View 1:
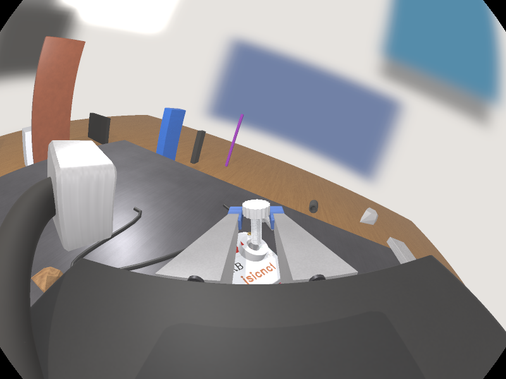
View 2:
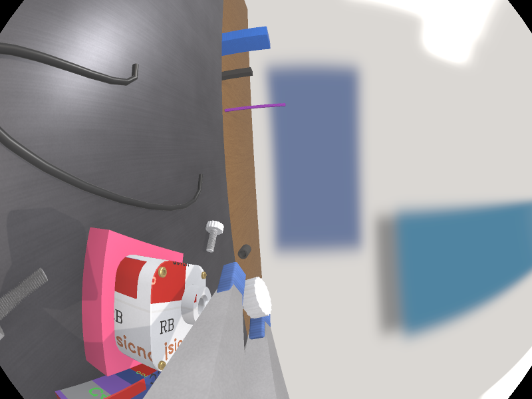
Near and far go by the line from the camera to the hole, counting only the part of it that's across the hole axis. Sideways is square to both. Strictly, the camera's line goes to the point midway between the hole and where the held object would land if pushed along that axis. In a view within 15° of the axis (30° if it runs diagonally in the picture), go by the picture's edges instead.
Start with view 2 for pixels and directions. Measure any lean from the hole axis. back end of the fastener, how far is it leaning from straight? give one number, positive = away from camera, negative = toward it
-13.3°
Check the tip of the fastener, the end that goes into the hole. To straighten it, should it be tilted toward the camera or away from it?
Toward the camera
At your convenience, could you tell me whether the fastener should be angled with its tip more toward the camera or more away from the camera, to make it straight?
Toward
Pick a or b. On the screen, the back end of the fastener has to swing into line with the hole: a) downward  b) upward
a
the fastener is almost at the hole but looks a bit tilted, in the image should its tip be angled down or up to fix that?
its tip should be angled up.
